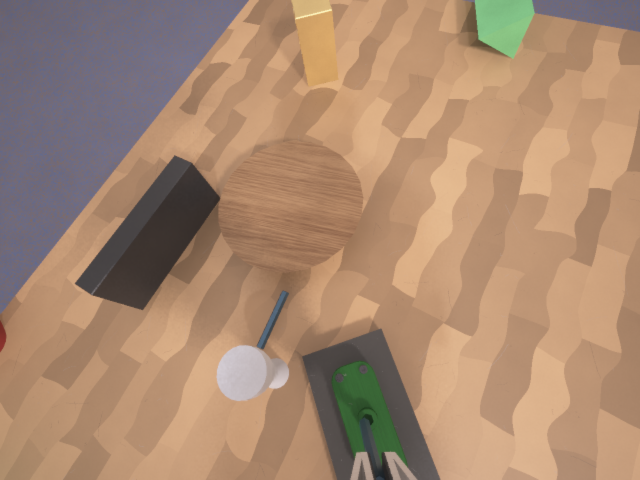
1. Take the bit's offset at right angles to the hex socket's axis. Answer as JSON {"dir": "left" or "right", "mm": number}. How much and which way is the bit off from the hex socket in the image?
{"dir": "left", "mm": 1.9}

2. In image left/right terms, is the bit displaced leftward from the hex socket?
Yes

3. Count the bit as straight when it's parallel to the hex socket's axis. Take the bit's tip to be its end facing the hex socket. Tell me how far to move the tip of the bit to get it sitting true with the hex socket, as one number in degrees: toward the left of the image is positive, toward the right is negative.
-7°

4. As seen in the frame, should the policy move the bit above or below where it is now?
Above

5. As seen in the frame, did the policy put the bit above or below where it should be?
Below

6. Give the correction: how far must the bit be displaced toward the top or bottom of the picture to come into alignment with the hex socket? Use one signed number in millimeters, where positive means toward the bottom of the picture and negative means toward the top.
-0.9 mm

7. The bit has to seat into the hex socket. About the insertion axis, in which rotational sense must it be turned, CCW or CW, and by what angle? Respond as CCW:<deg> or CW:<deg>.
CCW:19

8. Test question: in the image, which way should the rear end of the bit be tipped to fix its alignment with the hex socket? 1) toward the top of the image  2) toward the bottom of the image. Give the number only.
1

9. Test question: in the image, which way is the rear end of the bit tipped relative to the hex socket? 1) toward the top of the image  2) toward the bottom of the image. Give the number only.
2

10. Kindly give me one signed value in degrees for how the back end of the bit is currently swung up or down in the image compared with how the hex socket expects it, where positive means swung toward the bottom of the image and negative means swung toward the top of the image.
+23°
